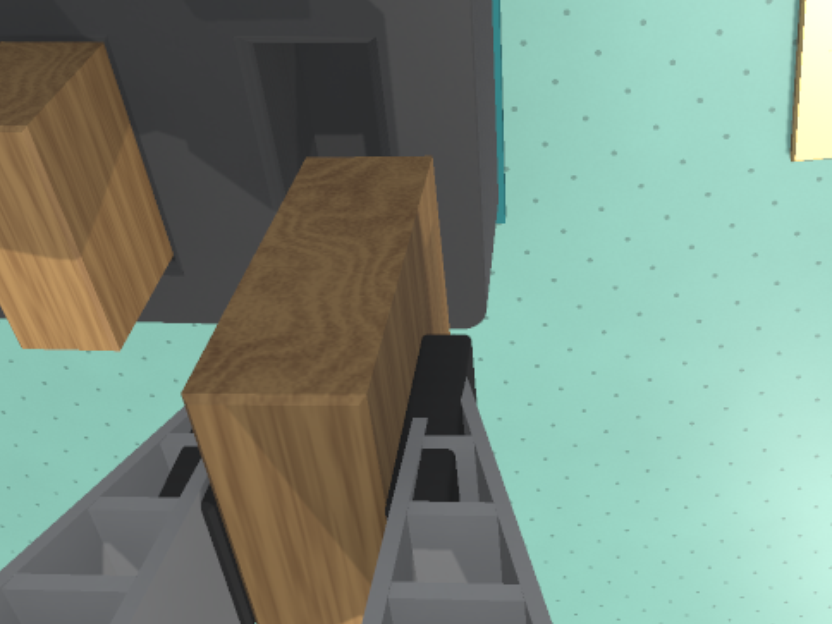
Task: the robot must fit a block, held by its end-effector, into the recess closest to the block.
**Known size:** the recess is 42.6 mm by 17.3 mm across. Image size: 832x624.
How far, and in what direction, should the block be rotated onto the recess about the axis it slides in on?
2 degrees clockwise
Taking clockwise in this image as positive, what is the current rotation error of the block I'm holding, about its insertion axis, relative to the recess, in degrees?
-2°
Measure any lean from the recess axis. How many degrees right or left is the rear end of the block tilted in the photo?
2° left.
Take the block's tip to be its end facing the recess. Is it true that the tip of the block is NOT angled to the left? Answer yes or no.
yes
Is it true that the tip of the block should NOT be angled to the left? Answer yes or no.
no
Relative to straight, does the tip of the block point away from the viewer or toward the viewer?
away
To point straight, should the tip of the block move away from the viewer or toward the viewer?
toward
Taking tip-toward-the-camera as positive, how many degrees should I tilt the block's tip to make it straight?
5 degrees
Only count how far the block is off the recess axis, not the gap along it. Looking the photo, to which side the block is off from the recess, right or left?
Right
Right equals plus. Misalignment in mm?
13.9 mm
